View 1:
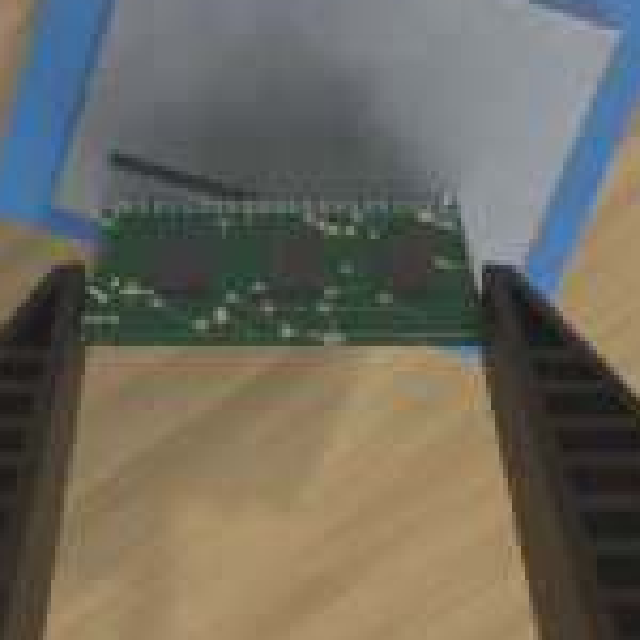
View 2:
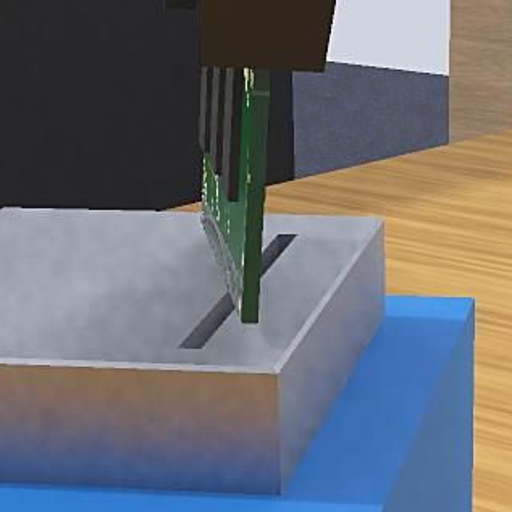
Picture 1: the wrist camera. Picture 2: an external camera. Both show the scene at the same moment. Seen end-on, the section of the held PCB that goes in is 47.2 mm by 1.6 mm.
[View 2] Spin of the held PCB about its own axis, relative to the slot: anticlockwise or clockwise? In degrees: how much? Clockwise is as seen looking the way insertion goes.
18° anticlockwise
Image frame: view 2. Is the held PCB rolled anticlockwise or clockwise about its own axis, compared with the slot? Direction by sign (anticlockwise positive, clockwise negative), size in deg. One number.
18
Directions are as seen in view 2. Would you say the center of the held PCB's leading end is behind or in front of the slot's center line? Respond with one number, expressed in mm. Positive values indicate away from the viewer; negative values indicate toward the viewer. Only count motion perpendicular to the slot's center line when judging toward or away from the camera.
0
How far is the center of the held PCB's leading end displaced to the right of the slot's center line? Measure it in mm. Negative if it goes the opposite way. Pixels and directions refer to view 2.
-2
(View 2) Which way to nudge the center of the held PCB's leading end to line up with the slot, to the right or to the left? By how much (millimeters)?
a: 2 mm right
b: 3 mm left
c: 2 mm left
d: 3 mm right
a
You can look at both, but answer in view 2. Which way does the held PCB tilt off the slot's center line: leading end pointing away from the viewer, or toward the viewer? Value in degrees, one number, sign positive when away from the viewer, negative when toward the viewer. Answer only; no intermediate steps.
-1
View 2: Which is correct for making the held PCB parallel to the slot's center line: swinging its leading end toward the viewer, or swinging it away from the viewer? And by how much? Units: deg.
1° away
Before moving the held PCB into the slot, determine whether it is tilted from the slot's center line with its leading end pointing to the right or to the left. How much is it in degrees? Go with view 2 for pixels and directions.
5° left
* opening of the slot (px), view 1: (277, 209)
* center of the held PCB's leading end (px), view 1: (280, 203)
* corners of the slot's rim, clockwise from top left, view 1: (111, 150), (445, 252), (440, 266), (106, 165)
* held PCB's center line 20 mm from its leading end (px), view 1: (283, 287)
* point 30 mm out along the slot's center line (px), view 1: (276, 322)
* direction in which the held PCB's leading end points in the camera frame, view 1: [0.00, -0.39, 0.92]
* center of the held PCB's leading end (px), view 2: (226, 269)
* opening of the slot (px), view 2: (243, 285)
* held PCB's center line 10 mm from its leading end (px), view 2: (230, 173)
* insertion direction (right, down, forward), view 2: [0.01, 0.92, 0.40]
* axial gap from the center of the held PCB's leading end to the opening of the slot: 2 mm
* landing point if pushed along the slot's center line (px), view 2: (227, 285)
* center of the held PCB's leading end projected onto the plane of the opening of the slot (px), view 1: (280, 198)
